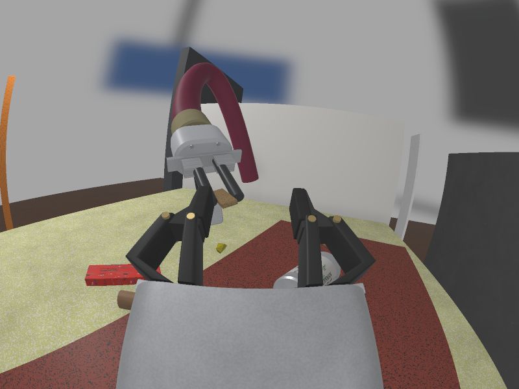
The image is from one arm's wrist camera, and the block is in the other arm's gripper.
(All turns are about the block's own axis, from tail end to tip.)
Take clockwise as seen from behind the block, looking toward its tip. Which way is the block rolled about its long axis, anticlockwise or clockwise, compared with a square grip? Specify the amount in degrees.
clockwise, 7°
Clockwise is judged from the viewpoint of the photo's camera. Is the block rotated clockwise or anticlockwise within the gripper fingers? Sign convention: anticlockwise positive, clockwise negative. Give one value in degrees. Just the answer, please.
7
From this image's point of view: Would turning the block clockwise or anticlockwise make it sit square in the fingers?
clockwise
